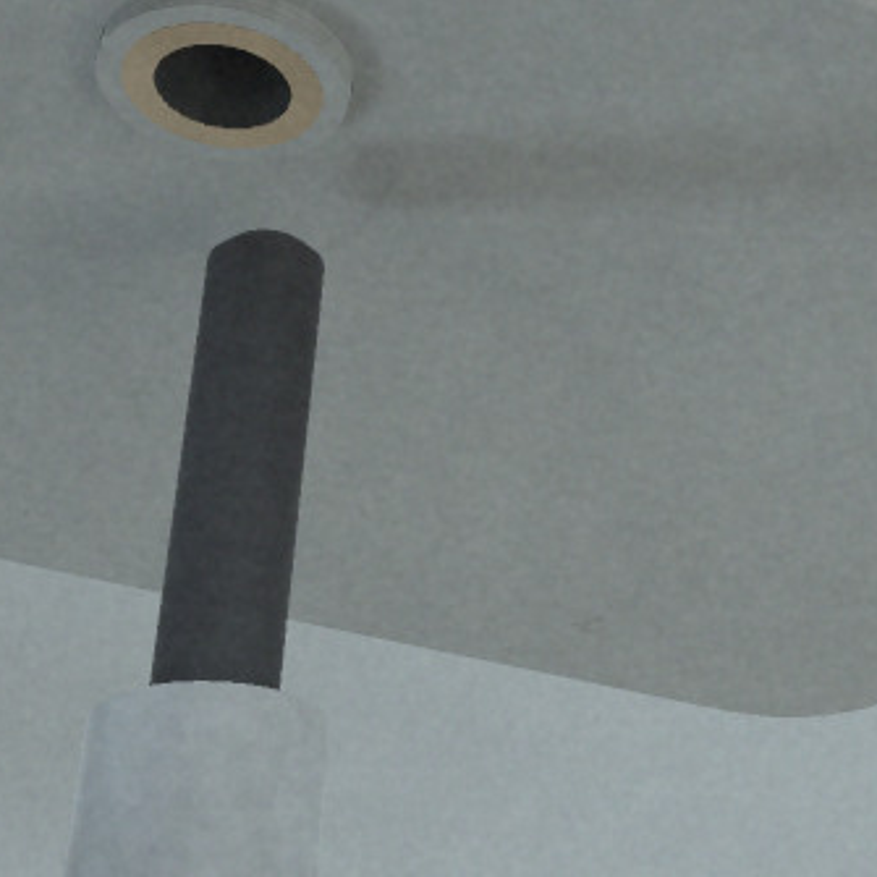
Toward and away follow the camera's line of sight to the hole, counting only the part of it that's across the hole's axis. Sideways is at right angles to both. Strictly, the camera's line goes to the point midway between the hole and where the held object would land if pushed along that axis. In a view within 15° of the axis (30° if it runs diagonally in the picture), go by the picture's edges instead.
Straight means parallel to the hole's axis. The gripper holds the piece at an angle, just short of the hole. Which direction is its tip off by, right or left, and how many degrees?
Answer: Left, 4.4 degrees

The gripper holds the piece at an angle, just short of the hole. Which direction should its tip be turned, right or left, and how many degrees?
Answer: Right, 4.4 degrees

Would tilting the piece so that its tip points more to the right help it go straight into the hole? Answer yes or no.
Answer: yes

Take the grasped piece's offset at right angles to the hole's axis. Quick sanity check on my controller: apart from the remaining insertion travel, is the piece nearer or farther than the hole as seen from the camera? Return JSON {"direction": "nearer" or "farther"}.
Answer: {"direction": "farther"}

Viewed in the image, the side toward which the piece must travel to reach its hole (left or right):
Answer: Left

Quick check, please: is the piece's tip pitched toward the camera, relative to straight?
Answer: Yes

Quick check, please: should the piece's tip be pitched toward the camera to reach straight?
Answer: No

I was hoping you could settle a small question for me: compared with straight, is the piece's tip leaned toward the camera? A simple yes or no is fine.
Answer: Yes
